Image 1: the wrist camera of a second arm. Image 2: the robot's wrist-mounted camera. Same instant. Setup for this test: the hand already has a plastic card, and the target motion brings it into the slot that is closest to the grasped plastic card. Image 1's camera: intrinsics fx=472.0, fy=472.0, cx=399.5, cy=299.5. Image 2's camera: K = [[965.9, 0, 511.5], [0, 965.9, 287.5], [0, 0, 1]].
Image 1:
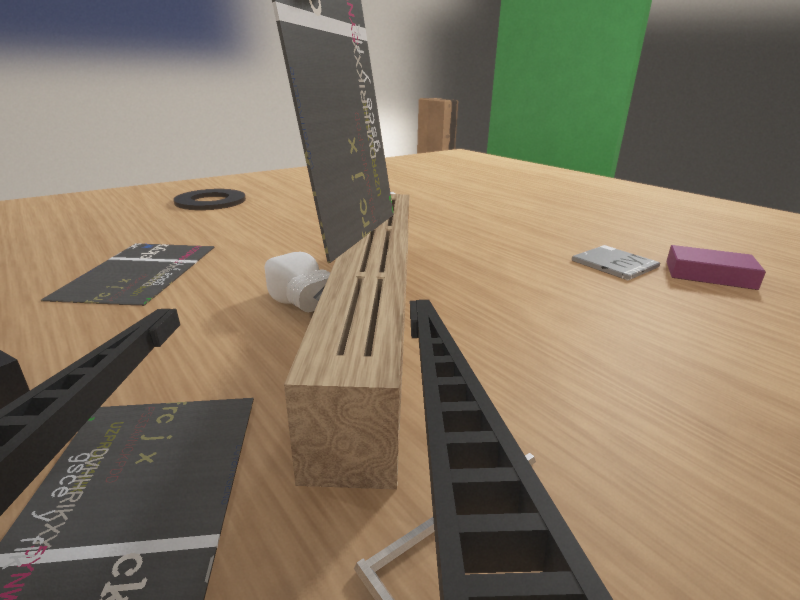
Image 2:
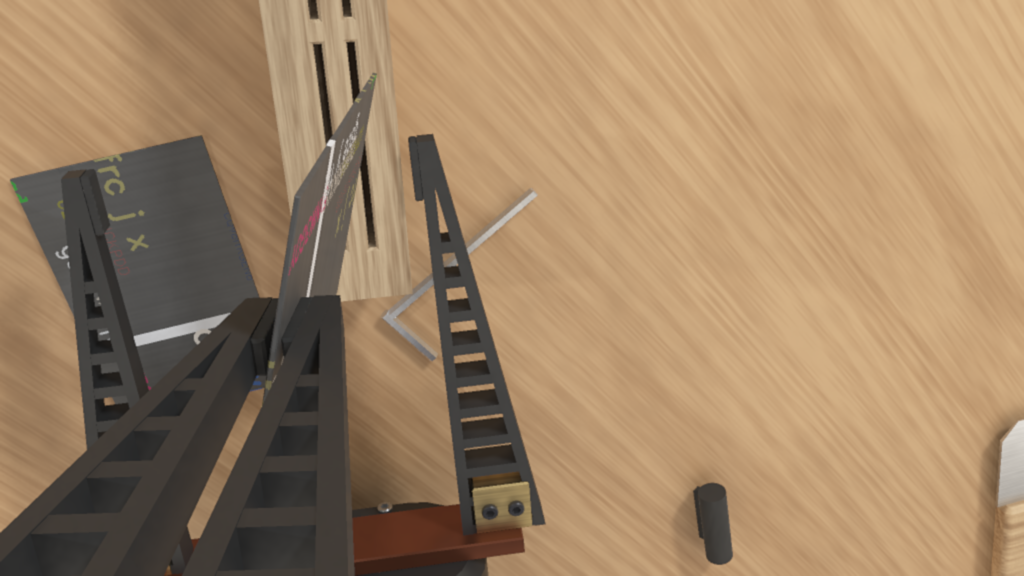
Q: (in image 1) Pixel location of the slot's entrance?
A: [374, 310]

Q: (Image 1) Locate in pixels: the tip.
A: [365, 235]

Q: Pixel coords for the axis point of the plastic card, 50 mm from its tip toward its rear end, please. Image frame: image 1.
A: [334, 59]

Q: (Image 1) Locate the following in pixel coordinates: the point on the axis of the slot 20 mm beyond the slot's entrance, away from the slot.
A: [374, 254]

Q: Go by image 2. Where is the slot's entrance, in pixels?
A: [362, 150]

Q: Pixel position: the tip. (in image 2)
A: [354, 187]

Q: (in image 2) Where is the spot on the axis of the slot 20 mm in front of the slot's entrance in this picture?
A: [365, 179]

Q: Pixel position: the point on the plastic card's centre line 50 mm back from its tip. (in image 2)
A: [314, 271]

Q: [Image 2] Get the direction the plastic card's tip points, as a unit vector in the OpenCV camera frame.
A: [0.00, -0.40, 0.92]

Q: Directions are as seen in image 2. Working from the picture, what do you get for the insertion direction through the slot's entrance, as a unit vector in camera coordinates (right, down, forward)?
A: [-0.17, -0.46, 0.87]

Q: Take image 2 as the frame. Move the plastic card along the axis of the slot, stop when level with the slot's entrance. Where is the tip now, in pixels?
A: [351, 149]

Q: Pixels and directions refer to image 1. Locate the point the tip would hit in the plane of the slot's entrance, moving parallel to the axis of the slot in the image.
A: [367, 309]

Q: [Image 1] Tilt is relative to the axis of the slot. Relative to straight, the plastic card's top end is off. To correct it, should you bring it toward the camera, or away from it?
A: toward

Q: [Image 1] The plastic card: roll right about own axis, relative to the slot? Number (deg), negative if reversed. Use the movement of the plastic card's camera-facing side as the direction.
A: -15.4

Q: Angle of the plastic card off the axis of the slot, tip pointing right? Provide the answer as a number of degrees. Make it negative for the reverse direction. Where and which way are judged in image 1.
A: 9.0

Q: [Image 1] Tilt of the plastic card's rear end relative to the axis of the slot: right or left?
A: left

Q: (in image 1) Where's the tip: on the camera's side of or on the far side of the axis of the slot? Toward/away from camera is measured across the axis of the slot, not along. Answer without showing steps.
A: far side

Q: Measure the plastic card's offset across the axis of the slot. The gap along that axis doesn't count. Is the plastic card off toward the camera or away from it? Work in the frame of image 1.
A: away

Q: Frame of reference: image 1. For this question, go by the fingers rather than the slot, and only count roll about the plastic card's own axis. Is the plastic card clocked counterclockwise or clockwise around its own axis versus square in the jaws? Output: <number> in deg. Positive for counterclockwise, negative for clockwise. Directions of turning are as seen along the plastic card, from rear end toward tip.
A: -15.4
